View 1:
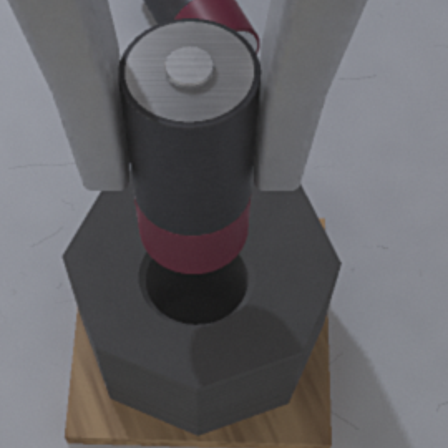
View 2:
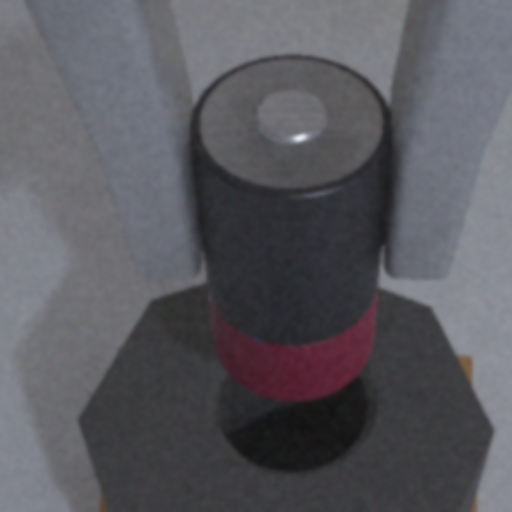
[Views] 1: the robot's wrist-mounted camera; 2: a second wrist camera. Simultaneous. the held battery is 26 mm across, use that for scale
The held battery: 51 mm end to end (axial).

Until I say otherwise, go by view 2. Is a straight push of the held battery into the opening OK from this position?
Yes. It's lined up and straight, so guide it straight in.
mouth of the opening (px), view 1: (196, 275)
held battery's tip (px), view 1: (193, 227)
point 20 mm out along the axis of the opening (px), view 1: (196, 232)
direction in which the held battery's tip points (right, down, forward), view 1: [0.01, 0.38, 0.93]
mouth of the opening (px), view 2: (292, 400)
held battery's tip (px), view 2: (293, 333)
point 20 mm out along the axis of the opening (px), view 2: (290, 338)
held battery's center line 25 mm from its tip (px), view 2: (292, 238)
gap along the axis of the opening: 21.8 mm
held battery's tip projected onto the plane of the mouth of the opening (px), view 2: (294, 401)
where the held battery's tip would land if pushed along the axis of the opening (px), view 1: (195, 274)
